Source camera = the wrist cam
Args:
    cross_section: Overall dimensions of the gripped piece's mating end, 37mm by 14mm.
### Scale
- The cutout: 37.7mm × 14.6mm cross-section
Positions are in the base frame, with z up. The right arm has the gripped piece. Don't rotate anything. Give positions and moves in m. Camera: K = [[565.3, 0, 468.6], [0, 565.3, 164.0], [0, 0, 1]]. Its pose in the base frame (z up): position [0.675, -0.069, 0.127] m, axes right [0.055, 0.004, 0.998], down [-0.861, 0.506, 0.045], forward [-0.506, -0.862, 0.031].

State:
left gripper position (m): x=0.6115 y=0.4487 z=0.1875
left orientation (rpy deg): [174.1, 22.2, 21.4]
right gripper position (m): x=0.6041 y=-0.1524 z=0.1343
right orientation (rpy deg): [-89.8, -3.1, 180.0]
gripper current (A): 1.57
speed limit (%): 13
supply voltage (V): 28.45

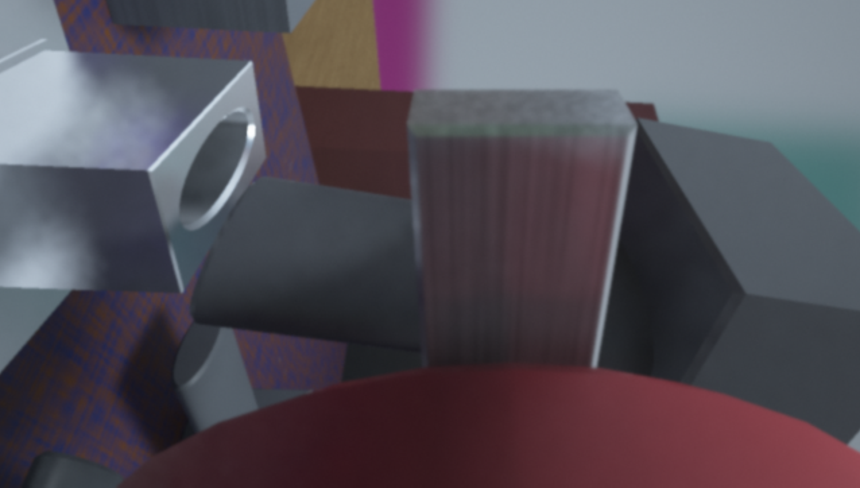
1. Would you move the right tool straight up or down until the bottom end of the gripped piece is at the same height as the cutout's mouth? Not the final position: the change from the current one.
x=0.0000 y=0.0000 z=-0.0083

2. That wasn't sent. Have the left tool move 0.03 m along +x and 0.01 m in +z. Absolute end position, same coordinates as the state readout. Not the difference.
x=0.6415 y=0.4487 z=0.1975
